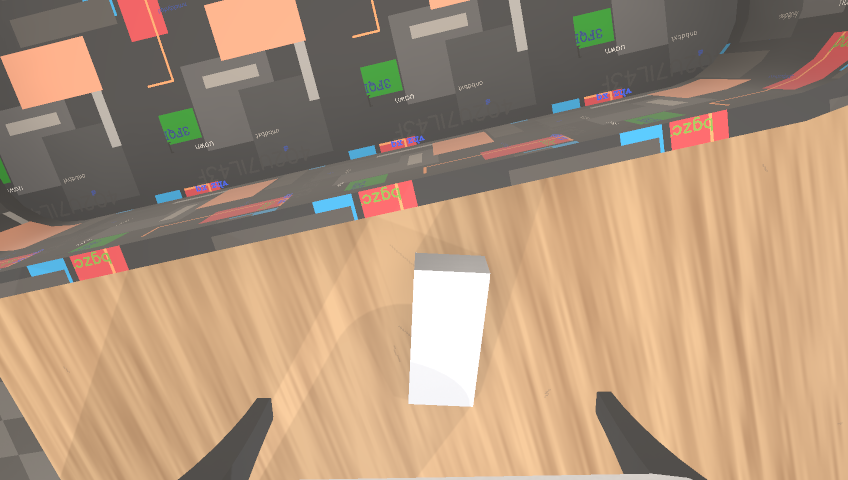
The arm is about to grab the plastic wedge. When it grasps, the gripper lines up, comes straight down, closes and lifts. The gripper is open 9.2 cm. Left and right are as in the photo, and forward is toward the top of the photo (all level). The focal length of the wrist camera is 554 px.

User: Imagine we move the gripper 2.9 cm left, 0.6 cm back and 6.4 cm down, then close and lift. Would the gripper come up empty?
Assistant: Yes

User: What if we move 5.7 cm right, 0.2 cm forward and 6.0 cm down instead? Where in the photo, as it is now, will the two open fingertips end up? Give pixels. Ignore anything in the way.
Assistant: [459, 314] and [698, 309]

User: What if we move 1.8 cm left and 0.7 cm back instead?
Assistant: [213, 429] and [532, 423]

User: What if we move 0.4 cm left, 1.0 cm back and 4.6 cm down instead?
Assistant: [297, 359] and [546, 354]

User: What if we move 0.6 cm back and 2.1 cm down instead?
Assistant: [291, 385] and [574, 380]

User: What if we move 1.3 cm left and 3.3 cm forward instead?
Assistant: [214, 298] and [558, 291]
